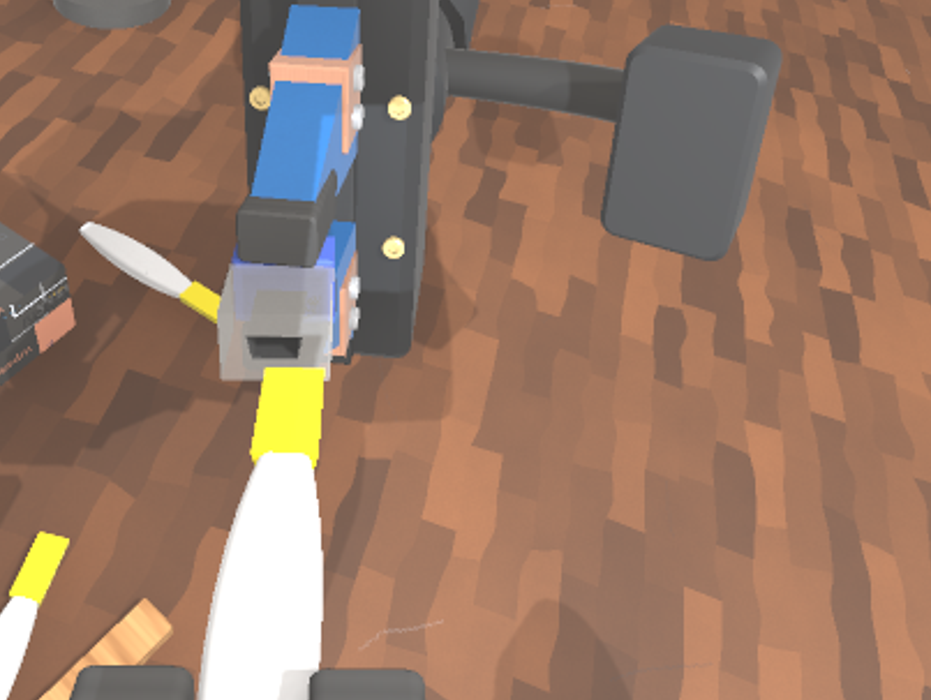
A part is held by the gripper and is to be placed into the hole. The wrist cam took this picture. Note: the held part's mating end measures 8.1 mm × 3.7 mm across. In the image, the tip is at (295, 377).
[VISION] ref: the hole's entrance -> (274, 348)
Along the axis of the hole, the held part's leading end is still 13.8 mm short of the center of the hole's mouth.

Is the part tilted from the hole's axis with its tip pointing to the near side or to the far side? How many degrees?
Near side, 1 degree

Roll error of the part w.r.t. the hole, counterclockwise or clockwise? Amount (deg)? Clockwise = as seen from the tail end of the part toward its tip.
0 degrees

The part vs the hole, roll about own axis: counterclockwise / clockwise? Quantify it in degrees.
0 degrees

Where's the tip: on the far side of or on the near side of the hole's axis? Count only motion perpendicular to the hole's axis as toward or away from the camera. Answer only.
Near side

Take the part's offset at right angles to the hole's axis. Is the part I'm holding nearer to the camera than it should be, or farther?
It's nearer than it should be.

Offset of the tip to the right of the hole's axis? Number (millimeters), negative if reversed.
3.6

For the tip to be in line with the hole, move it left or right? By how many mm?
Left, 3.6 mm
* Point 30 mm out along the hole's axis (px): (250, 495)
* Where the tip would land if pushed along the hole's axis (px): (302, 320)
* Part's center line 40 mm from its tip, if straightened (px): (262, 643)
